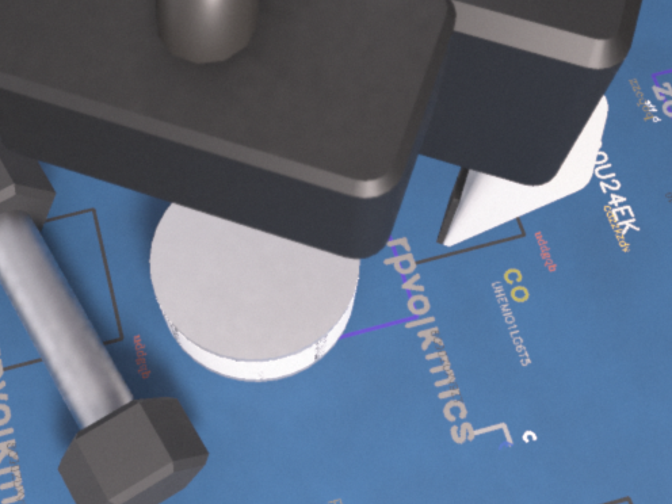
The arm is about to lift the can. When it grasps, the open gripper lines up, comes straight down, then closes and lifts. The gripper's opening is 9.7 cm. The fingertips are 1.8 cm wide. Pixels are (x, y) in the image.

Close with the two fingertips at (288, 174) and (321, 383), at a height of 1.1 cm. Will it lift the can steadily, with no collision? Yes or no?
Yes
